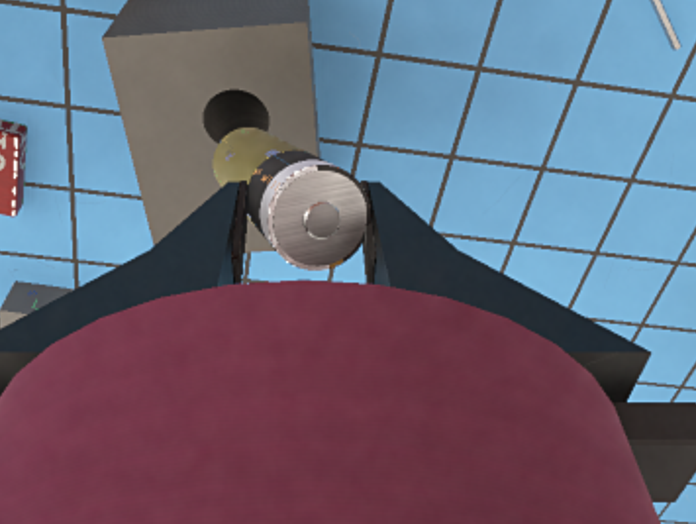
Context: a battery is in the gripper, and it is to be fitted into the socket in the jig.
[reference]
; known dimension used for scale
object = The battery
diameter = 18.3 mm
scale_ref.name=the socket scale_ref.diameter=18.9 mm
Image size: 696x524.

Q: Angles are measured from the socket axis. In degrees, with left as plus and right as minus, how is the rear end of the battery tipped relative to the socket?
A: -11.1°
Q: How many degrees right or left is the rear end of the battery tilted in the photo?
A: 11.1° right.
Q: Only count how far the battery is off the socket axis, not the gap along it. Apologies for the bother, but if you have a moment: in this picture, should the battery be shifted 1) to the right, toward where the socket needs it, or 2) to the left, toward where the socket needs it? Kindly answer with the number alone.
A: 2
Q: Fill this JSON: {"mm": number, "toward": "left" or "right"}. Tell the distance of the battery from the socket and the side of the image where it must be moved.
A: {"mm": 5, "toward": "left"}
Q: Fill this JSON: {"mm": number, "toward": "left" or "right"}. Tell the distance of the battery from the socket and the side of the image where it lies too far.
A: {"mm": 5, "toward": "right"}
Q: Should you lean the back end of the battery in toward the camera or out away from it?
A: away
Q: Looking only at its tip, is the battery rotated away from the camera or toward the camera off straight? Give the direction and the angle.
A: Away from the camera, 23.7°
